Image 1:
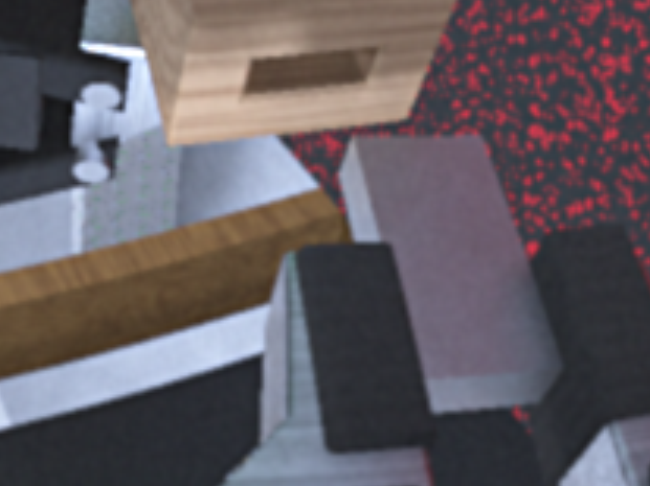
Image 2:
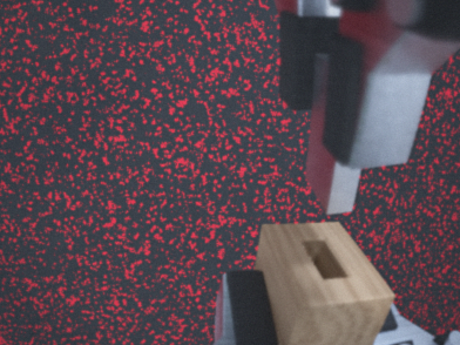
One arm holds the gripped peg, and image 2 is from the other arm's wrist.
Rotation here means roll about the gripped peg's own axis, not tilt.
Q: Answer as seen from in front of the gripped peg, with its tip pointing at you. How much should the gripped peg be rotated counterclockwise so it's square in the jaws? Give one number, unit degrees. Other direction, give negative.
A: -2
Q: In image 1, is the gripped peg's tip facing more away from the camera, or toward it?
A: away
